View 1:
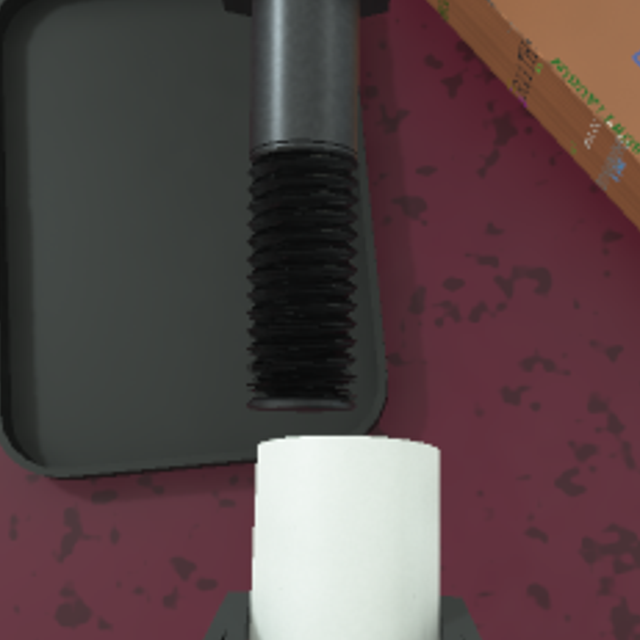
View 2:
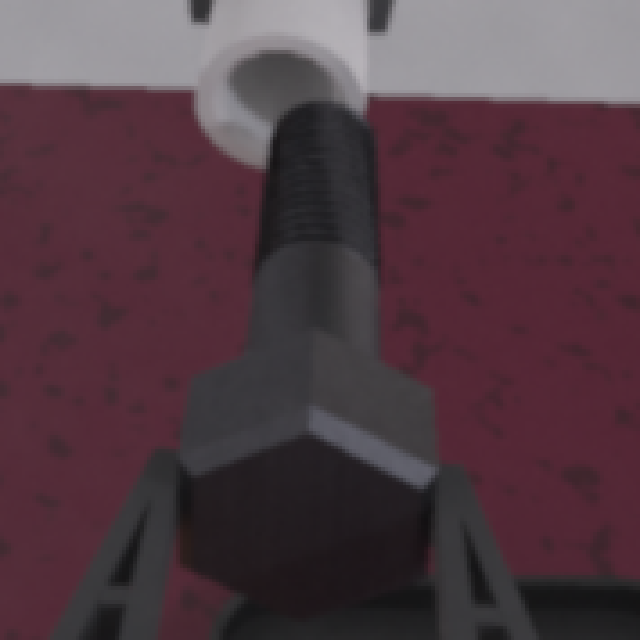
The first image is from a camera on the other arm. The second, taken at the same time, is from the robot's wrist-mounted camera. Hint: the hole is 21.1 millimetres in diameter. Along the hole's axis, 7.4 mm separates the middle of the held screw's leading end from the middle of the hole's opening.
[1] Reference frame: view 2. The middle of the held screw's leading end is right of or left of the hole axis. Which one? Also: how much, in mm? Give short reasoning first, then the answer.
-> Tip at [322, 145], hole at [279, 104]
Gap along the axis ≈ 7.4 mm
Pushed straight in, it lands at [324, 120]
Its miss has a component of 46.6 px right
Scale that way ≈ 5.46 px/mm
Offset = 46.6 / 5.46 = 8.5 mm
=> Right, 8.5 mm

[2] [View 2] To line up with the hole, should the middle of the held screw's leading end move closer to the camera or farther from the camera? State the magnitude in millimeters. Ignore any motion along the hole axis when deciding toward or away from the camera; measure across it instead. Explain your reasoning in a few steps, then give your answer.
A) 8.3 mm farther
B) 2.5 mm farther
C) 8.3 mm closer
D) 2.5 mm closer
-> View 2: tip at [322, 145], hole at [279, 104]
View 1: tip at [301, 409], hole at [348, 450]
Let g be the gap along the axis, d the offset away from view 2's camera, and s the offset to the right in view 2
s ≈ 8.5 mm
In view 2 it looks 6.3 mm out along the axis: 0.6 g + 0.8 d - 0.02 s = 6.3
In view 1 it looks 6.9 mm out along the axis: 0.99 g - 0.15 d - 0.01 s = 6.9
Solving: g = 7.4 mm, d = 2.5 mm
=> D

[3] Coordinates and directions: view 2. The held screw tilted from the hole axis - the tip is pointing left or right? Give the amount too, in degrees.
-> Left, 1°

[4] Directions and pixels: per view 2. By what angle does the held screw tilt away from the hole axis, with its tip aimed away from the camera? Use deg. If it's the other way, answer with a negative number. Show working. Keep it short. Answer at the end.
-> If it were straight, the held screw would be seen about 38° from end-on
It's seen about 30° from end-on
Its tail end leans 38 - 30 = 8° closer to the camera, so its tip points farther from the camera
=> +8
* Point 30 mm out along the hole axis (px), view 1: [352, 282]
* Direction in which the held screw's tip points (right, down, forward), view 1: [-0.01, 1.00, -0.10]
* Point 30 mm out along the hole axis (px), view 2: [266, 213]
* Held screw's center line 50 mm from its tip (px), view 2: [314, 314]
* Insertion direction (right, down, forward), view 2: [0.06, -0.59, 0.80]
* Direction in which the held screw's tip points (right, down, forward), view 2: [0.03, -0.47, 0.88]
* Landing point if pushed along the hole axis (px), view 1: [299, 451]

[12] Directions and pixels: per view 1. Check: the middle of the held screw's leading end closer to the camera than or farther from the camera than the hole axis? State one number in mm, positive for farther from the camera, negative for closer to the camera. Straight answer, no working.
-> +3.1

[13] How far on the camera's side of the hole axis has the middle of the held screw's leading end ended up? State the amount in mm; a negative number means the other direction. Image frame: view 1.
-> -3.1
